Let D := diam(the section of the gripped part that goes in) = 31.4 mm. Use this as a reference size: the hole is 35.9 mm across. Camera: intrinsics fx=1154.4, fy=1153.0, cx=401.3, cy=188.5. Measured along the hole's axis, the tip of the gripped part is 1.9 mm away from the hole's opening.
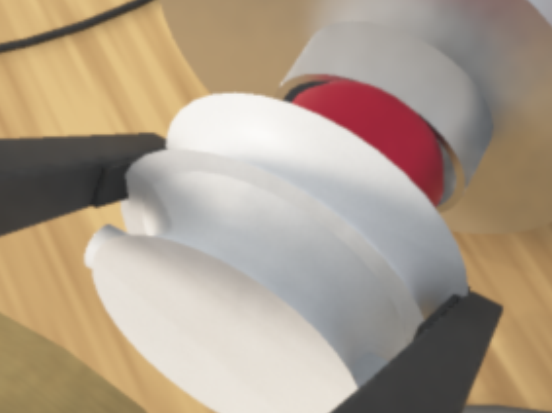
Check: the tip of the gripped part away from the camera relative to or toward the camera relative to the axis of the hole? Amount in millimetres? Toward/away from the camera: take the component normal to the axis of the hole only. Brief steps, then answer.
Tip at (374, 140), hole at (367, 148)
Gap along the axis ≈ 1.9 mm
Pushed straight in, it lands at (379, 132)
Its miss has a component of 20.0 px toward the camera
Scale that way ≈ 2.8 px/mm
Offset = 20.0 / 2.8 = 7.1 mm
Final answer: 7.1 mm toward
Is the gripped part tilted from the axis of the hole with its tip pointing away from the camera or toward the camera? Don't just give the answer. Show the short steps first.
If it were straight, the gripped part would be seen about 59° from end-on
It's seen about 54° from end-on
Its rear end leans 59 - 54 = 5° toward the camera, so its tip points away from the camera
Final answer: away
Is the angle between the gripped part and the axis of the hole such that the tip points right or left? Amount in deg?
5 degrees right
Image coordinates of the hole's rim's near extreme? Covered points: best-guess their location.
(393, 103)
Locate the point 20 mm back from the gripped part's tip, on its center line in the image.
(318, 217)
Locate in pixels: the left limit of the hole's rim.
(283, 99)
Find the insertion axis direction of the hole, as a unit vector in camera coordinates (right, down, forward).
[0.42, -0.76, 0.49]
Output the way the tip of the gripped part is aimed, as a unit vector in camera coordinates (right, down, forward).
[0.46, -0.68, 0.57]
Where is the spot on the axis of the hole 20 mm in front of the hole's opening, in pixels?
(317, 233)
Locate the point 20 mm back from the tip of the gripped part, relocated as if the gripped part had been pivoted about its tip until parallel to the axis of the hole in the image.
(324, 227)
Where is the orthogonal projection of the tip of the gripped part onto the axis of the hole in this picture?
(362, 156)
